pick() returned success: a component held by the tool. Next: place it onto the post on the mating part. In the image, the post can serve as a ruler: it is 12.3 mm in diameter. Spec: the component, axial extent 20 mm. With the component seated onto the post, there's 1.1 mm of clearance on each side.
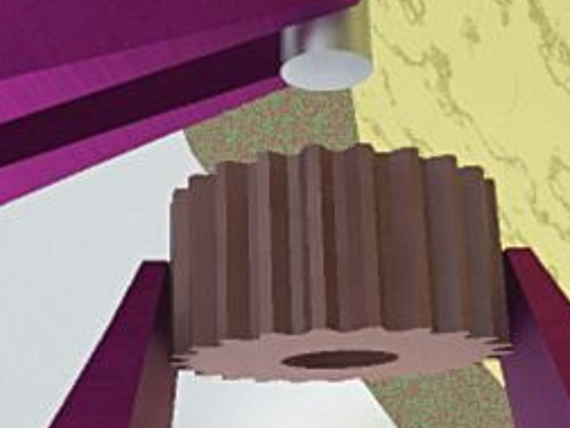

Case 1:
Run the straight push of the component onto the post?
Yes. It's lined up and straight, so slide it straight on.
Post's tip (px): [327, 71]
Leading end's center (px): [333, 202]
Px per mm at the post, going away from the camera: 3.3
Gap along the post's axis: 18.4 mm
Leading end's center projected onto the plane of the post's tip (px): [327, 71]
